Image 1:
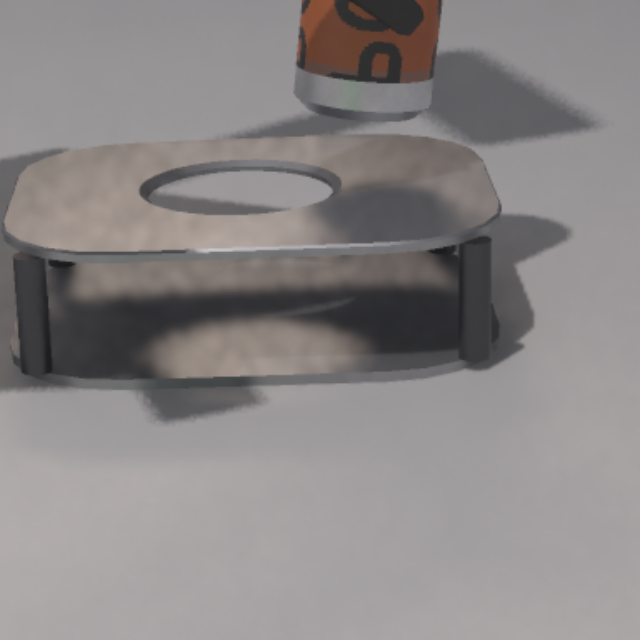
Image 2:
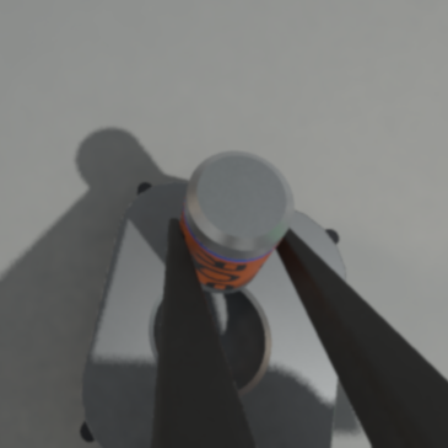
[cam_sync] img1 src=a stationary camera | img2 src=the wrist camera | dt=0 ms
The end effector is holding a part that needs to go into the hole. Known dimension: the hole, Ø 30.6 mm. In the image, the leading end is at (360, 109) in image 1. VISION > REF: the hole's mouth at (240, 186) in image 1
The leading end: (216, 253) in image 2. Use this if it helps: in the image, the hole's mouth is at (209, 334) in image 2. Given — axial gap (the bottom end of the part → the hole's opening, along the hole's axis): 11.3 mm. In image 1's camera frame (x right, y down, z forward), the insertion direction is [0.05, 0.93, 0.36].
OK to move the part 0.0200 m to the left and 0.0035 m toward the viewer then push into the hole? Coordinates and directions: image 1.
No. Tilt the part's back end 6.7° to the left and 2.5° toward the viewer, pivoting on its leading end. Then make that move, and push it straight in.
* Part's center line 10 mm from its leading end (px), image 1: (367, 49)
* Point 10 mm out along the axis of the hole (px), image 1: (238, 126)
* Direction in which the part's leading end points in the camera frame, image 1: [-0.07, 0.94, 0.33]
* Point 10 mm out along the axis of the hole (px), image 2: (214, 333)
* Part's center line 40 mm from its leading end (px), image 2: (238, 202)
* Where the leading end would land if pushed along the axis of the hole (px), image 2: (211, 258)
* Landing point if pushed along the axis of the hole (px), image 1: (361, 176)
